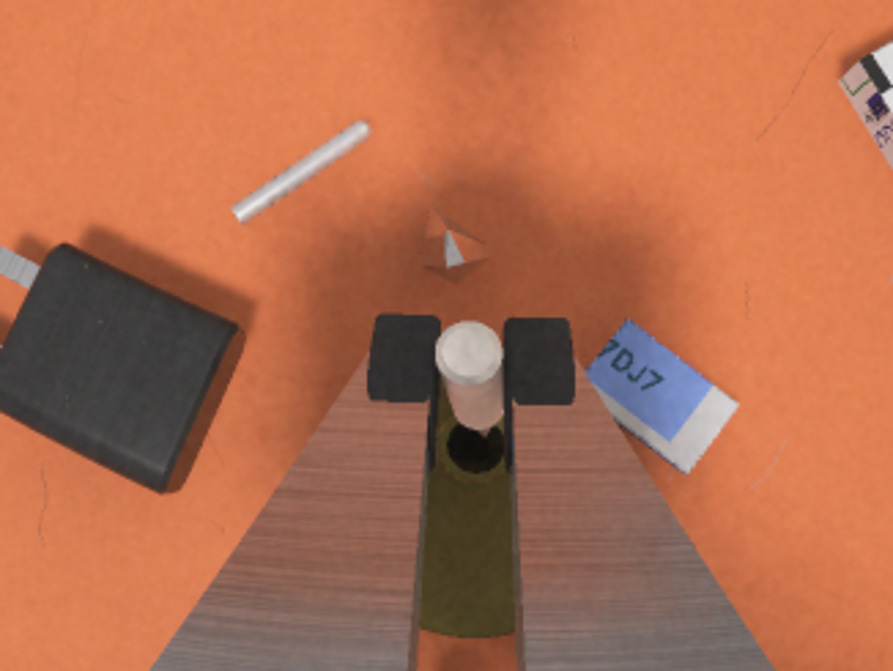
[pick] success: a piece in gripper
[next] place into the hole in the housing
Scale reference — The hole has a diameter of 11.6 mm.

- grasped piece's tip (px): [484, 433]
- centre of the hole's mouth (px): [476, 445]
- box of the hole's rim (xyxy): [447, 417, 505, 473]
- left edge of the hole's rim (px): [447, 444]

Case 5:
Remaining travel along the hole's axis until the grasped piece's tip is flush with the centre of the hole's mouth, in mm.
Unclear when looking along the axis: probably 0 to 11 mm. A side view would settle it.
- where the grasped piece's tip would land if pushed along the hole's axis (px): [482, 434]
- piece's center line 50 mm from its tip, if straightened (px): [516, 418]

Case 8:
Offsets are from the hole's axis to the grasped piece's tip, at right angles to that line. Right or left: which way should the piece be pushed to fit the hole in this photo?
It should be pushed to the left.

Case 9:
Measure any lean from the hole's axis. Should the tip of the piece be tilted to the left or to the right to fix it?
The tip should be tilted to the left.

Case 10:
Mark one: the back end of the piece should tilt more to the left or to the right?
right

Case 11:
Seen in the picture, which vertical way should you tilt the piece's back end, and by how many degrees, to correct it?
Down, 5°

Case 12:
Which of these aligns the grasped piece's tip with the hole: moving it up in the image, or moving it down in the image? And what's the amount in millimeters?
down, 2.2 mm

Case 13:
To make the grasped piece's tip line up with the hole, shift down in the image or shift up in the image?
down
